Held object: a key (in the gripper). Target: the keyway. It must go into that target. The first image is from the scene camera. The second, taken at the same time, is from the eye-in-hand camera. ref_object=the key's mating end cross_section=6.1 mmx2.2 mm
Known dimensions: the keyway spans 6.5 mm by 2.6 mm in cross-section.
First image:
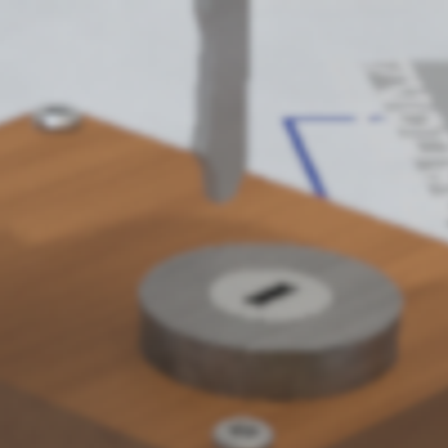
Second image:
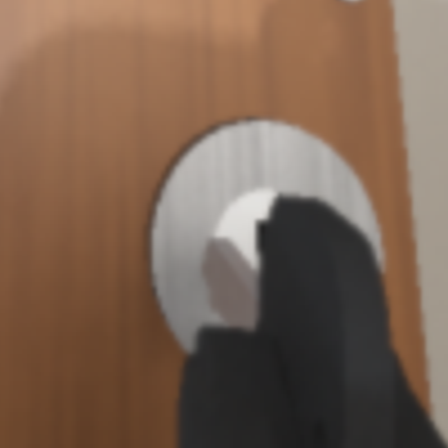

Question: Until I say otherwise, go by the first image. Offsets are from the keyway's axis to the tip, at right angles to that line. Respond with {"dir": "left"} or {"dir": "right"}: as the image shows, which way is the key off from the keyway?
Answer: {"dir": "left"}
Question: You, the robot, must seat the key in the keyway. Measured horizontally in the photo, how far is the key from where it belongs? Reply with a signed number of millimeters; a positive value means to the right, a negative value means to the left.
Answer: -5.6 mm
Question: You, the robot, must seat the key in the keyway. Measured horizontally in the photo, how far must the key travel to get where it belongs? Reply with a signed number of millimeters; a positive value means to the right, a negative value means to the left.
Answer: +5.6 mm
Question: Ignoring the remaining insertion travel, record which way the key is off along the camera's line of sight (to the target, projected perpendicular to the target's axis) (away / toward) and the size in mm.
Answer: Away, 4.9 mm
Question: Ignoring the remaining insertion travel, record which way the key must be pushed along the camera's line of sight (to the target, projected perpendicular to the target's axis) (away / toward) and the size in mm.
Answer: Toward, 4.9 mm
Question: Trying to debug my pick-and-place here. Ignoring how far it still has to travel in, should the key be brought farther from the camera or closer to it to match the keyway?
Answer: Closer
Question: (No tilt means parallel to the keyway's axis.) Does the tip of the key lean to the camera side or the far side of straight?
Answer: It leans to the far side, by 3°.
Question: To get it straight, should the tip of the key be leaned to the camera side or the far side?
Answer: Lean it 3° to the camera side.
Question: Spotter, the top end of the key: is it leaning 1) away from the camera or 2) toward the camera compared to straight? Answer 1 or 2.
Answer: 2
